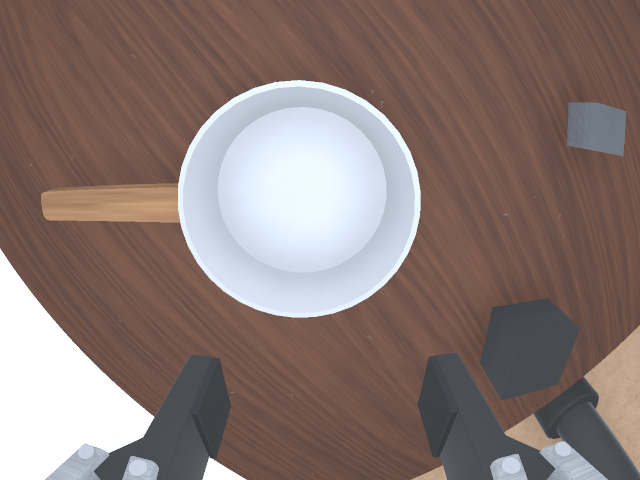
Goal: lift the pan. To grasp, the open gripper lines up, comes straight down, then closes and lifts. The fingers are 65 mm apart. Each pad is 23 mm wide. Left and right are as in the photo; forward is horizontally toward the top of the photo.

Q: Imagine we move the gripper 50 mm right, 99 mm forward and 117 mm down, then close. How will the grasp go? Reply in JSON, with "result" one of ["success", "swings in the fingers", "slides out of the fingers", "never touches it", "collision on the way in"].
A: {"result": "collision on the way in"}
